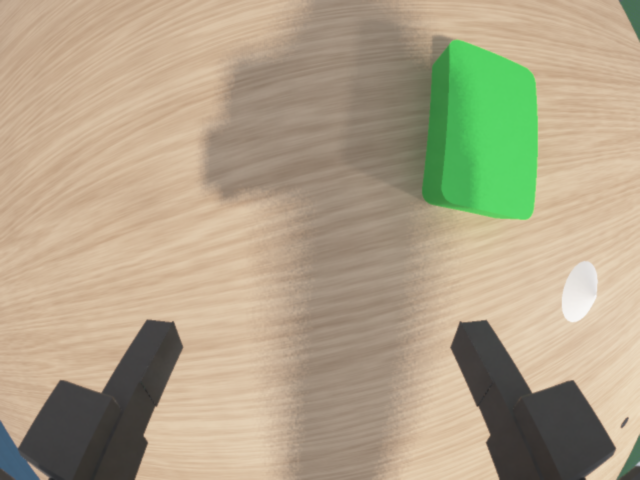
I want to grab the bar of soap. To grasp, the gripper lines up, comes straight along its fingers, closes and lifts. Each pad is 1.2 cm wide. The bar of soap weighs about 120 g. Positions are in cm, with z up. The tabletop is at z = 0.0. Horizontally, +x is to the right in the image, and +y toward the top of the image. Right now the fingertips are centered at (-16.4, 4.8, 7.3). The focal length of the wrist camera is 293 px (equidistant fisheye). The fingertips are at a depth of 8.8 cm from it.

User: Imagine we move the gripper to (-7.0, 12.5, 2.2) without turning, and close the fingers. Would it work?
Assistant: Yes

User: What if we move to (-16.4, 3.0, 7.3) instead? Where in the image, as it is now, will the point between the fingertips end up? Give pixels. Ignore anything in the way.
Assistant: (317, 390)

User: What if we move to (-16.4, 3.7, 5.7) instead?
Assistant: (316, 351)
